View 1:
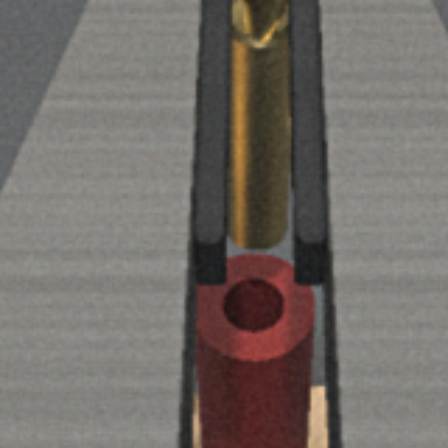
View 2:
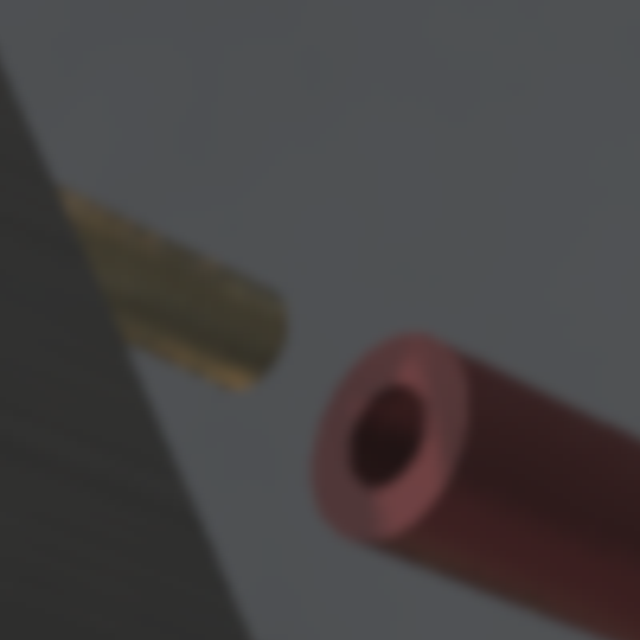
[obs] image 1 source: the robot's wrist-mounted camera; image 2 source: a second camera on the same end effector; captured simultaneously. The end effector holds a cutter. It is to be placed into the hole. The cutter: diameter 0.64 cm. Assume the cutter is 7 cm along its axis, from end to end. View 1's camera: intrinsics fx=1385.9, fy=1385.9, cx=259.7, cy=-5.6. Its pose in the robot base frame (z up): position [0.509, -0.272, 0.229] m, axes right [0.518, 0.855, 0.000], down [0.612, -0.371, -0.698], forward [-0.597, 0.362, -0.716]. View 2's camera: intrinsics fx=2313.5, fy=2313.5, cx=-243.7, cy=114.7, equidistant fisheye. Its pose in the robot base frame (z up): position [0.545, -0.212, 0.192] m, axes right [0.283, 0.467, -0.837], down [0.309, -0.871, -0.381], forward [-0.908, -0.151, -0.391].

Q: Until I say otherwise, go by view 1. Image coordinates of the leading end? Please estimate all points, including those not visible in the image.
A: (256, 228)
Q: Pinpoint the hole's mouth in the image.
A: (253, 305)
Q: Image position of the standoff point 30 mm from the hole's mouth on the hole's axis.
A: (252, 127)
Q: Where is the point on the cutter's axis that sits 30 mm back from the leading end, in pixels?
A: (260, 27)
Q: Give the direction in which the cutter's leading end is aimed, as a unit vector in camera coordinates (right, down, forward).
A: [-0.01, 0.70, 0.72]
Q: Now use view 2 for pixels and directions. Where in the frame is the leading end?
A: (257, 342)
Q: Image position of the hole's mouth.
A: (387, 436)
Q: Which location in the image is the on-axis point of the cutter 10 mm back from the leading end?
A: (127, 281)
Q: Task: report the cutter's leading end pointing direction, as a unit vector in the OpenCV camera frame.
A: [0.83, 0.39, 0.40]
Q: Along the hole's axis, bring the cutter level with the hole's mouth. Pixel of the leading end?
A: (383, 400)
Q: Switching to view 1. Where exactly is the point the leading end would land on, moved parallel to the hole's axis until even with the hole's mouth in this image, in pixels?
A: (256, 284)
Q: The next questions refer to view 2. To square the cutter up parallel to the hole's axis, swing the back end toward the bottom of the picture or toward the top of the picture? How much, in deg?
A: 0°
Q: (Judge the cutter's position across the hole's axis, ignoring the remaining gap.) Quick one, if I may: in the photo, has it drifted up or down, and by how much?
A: Up, 1.9 mm
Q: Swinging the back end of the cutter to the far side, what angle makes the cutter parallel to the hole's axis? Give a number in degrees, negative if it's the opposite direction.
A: 0
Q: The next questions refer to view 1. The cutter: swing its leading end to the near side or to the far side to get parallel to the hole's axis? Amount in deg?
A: 0°
